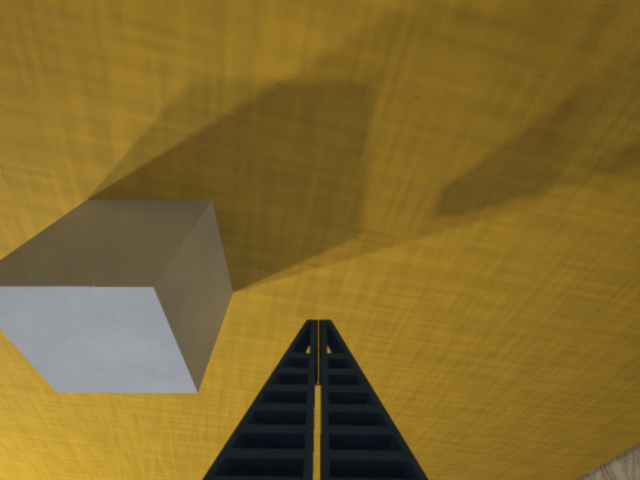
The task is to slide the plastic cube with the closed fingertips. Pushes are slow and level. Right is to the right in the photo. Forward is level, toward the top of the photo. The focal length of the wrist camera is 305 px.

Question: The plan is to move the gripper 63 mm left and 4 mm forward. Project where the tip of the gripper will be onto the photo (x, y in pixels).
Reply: (167, 321)

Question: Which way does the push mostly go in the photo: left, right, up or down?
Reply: left

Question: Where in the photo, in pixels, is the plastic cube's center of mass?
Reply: (138, 290)

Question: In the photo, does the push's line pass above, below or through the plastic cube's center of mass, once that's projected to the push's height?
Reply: Through it

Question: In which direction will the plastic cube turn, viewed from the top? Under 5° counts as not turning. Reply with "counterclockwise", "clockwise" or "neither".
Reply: neither

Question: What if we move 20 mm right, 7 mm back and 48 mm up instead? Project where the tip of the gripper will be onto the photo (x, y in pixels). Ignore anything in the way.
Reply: (382, 472)

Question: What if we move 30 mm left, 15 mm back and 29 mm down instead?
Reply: (262, 304)
